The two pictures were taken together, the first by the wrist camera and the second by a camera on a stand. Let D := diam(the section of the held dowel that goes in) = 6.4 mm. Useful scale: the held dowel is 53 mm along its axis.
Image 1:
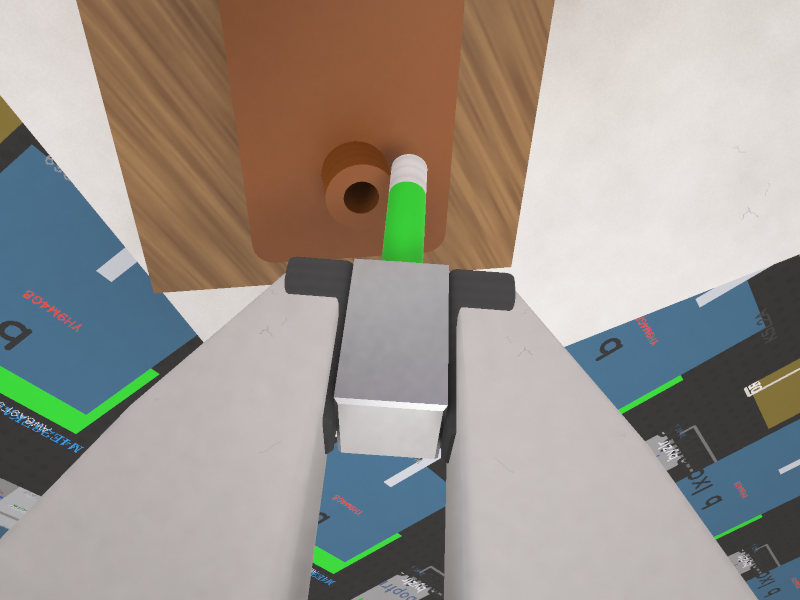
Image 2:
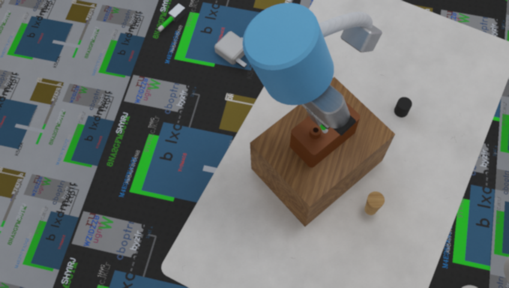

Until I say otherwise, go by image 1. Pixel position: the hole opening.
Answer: (361,197)
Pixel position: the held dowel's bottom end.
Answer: (409,169)
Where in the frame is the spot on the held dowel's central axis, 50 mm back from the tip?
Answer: (390,414)
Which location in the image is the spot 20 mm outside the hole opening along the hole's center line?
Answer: (375,255)
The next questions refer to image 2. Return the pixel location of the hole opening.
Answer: (315,129)
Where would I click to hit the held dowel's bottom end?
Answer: (325,130)
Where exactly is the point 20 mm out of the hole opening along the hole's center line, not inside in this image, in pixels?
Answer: (317,122)
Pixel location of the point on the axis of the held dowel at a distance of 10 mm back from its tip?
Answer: (323,126)
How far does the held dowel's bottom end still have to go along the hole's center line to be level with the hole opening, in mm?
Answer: 3 mm
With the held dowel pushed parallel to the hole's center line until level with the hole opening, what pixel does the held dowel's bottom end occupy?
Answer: (325,131)
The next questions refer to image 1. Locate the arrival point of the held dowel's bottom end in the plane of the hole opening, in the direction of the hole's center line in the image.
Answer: (406,163)
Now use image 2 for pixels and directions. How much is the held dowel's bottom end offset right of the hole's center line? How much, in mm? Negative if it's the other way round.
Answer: 11
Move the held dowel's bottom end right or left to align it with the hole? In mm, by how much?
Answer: left, 11 mm
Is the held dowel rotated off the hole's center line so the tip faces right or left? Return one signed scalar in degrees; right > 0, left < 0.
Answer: 17.5
